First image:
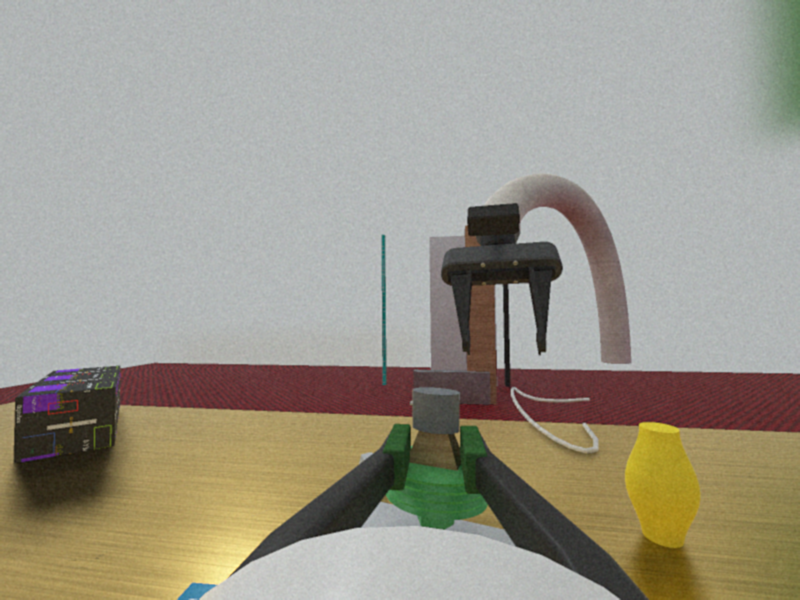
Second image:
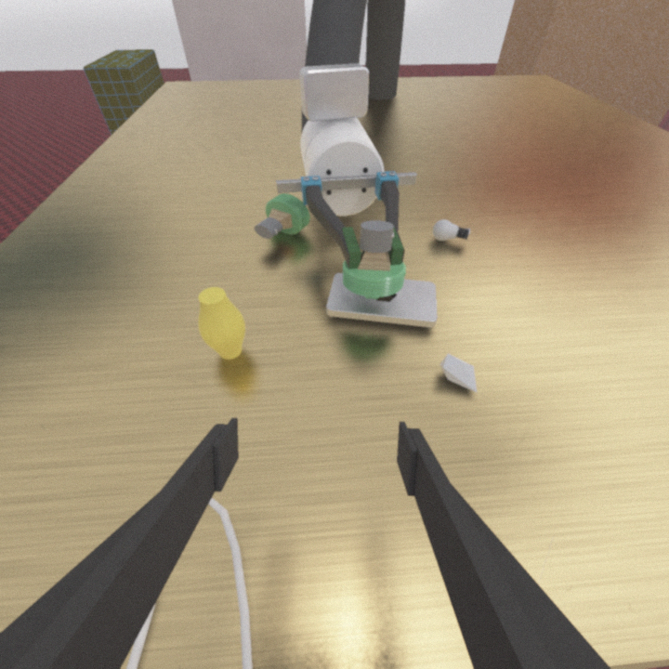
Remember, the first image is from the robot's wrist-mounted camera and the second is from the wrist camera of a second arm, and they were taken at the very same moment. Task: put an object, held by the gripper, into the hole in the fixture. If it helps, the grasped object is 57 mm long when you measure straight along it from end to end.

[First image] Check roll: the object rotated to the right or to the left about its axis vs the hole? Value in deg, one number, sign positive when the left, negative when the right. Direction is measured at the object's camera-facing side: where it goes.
-2

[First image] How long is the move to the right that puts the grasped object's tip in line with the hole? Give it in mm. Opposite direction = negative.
-11.6

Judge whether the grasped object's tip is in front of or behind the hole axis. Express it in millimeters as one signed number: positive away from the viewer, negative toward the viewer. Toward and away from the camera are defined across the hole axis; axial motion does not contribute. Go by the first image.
+4.7
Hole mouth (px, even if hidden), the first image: [408, 542]
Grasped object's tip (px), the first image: [435, 520]
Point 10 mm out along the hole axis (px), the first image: [408, 518]
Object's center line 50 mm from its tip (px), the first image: [435, 407]
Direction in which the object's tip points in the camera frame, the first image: [-0.01, 1.00, -0.03]
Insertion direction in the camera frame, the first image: [0.01, 1.00, -0.04]
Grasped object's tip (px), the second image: [372, 292]
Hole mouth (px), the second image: [383, 293]
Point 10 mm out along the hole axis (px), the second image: [385, 283]
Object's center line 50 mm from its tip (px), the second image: [376, 235]
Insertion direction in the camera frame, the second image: [0.00, 0.68, 0.73]
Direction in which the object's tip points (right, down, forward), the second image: [0.02, 0.68, 0.73]
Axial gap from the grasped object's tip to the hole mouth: 6.7 mm
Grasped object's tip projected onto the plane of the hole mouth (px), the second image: [371, 299]
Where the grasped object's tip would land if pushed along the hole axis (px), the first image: [435, 536]
